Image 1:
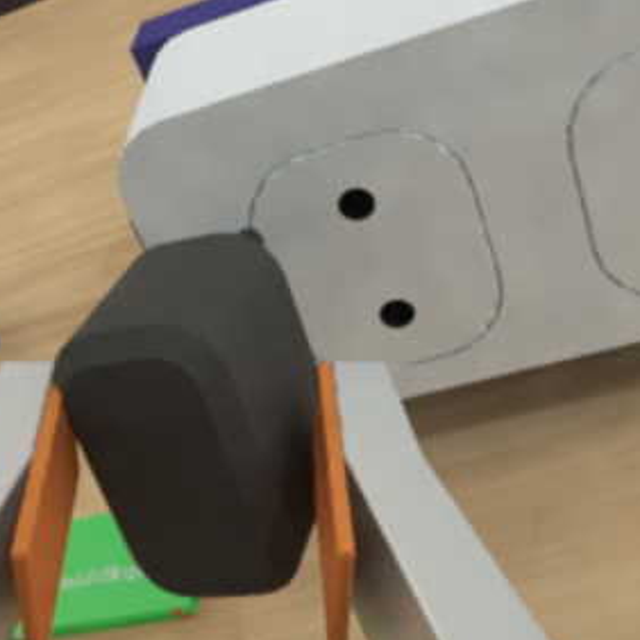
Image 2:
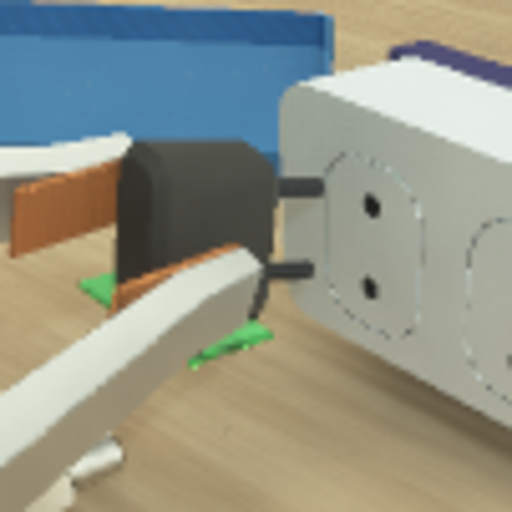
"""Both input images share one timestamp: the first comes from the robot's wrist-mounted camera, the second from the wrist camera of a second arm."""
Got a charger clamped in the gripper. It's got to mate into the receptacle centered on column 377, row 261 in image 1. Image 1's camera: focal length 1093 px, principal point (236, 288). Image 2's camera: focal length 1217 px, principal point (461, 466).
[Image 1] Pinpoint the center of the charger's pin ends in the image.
(272, 300)
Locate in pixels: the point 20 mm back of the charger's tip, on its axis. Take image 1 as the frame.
(229, 375)
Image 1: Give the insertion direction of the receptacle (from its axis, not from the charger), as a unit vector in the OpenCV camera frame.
[0.08, -0.56, 0.83]
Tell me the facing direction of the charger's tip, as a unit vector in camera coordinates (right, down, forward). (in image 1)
[0.29, -0.47, 0.83]
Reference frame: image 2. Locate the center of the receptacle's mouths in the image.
(371, 248)
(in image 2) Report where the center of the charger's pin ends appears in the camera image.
(316, 228)
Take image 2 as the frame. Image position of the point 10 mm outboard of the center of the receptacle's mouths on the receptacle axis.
(335, 260)
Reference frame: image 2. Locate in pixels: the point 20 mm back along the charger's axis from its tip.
(233, 233)
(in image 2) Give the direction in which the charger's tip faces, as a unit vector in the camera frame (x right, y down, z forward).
[0.79, -0.16, 0.59]
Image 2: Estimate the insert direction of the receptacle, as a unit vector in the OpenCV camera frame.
[0.69, -0.37, 0.62]
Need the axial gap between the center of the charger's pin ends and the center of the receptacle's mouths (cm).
0.20
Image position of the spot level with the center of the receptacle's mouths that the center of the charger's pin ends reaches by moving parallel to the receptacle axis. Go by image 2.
(323, 226)
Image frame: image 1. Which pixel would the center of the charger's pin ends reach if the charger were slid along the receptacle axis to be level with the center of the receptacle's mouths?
(272, 292)
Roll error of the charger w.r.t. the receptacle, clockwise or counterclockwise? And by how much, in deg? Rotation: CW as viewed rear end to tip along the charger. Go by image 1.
0°
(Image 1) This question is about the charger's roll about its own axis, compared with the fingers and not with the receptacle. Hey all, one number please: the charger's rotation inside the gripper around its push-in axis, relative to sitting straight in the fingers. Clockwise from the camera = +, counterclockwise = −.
-20°
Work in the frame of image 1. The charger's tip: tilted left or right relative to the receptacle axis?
right
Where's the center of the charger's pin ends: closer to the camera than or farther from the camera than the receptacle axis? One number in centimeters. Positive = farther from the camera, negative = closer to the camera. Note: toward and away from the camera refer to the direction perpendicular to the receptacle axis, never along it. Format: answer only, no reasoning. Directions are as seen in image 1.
0.55
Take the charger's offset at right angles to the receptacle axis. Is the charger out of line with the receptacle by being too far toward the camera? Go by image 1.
No
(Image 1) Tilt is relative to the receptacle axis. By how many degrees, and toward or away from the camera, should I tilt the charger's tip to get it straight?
5 degrees, toward the camera.
